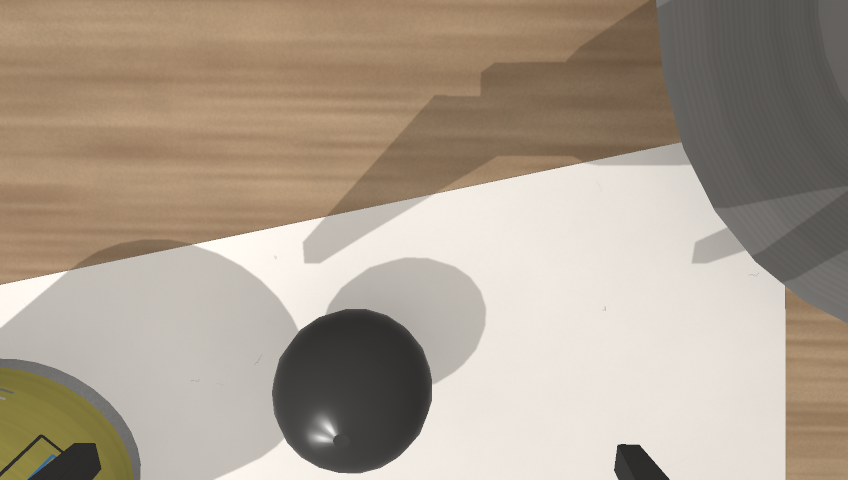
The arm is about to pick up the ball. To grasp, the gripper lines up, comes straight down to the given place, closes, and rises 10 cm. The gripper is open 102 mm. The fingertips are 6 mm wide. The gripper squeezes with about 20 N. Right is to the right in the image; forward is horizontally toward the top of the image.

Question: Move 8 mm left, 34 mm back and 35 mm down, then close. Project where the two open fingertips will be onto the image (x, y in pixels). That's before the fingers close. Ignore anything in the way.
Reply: (171, 467) and (531, 468)

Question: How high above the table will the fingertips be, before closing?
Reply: 25 mm

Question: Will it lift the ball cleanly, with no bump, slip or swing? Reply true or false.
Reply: false
